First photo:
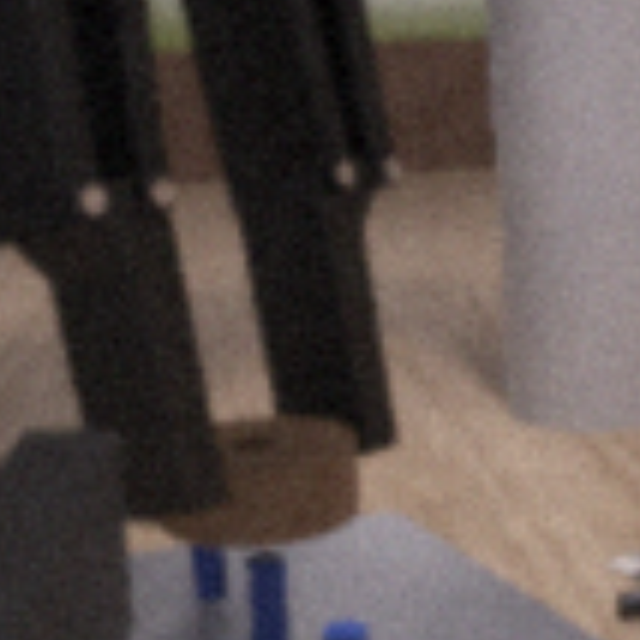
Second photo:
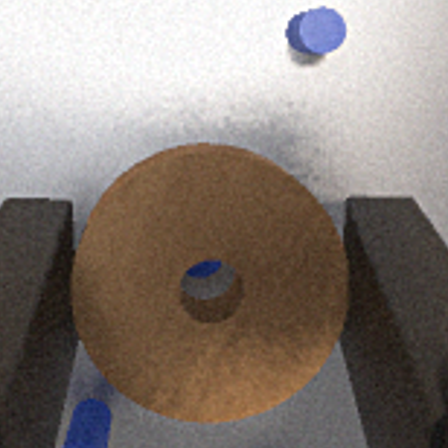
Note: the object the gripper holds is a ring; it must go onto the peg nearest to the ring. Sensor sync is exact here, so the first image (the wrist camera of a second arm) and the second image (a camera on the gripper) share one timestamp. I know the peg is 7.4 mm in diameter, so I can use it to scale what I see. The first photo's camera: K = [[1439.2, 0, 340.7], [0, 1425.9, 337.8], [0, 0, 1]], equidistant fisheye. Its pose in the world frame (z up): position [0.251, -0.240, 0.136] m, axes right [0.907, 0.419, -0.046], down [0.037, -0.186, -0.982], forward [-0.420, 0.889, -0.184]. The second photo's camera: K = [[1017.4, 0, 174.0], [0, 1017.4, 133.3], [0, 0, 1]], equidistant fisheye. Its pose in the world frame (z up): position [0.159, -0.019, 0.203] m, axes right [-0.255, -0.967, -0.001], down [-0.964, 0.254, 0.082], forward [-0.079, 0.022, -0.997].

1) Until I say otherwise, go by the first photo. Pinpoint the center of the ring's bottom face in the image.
(258, 513)
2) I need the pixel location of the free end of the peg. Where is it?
(265, 557)
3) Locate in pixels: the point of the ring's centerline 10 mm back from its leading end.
(254, 463)
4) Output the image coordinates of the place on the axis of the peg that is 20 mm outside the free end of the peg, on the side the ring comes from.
(259, 456)
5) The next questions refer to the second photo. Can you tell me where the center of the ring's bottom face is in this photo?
(205, 270)
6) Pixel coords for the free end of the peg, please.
(199, 255)
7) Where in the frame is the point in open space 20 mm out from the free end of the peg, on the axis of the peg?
(202, 284)
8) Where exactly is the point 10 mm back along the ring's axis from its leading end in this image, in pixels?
(209, 285)
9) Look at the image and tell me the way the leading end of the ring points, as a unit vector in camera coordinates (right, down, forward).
[-0.03, -0.08, 1.00]
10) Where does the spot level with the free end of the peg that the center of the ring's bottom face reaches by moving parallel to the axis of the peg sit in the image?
(203, 258)
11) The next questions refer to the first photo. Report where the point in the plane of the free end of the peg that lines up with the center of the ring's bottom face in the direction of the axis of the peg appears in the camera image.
(261, 558)
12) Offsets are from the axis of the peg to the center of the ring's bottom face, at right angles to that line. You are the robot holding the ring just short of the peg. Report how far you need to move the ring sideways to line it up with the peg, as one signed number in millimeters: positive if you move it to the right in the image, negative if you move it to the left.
+0.8 mm
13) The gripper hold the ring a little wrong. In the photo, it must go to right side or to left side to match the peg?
Right side
